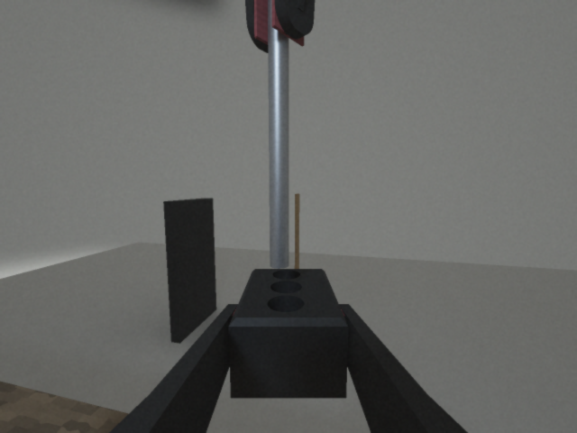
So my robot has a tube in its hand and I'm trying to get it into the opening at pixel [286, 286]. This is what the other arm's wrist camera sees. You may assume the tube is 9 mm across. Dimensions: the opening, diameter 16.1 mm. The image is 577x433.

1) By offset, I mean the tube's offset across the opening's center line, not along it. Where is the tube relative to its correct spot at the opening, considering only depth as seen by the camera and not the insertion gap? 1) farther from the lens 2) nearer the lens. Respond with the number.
2

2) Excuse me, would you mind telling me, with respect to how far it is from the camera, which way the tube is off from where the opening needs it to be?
Too near the camera

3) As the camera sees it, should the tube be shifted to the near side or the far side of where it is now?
the far side

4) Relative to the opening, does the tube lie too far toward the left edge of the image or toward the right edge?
It lies too far toward the left edge.
